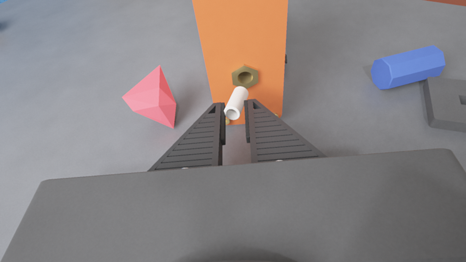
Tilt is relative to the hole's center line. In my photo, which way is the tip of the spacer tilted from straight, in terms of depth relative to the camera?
Away from the camera
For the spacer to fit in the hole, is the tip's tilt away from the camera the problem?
Yes
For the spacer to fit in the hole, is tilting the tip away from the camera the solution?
No
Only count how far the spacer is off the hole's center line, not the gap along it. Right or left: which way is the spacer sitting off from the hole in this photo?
left
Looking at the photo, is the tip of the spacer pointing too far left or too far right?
It's pointing too far right.
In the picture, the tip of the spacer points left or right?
right
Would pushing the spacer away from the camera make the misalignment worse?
Yes
